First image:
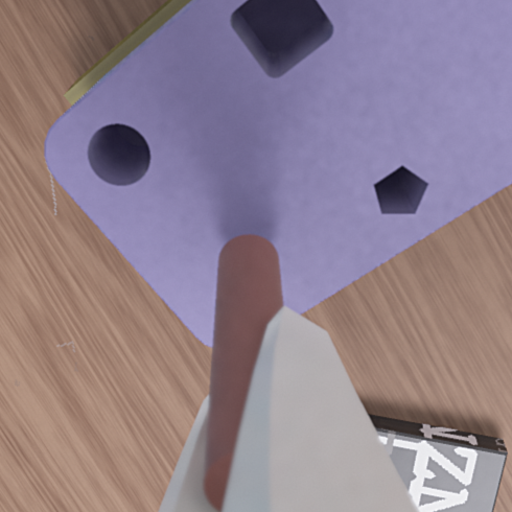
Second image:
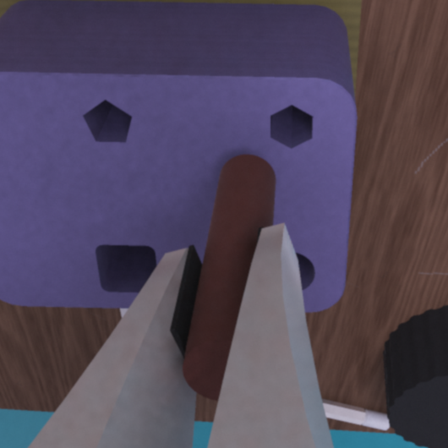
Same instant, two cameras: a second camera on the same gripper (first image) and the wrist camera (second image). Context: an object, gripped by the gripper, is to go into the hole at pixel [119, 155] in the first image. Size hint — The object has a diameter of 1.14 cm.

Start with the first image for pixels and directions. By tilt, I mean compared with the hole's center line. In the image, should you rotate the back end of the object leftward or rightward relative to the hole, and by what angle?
Leftward, 2°
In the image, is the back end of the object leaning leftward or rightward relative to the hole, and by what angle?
Rightward, 2°
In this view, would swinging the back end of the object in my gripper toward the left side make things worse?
No
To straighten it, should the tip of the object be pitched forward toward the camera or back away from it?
The tip should be pitched back away from the camera.
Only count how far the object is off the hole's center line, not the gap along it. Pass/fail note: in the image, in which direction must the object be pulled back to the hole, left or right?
Left
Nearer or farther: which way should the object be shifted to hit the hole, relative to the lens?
Nearer
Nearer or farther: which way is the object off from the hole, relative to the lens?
Farther
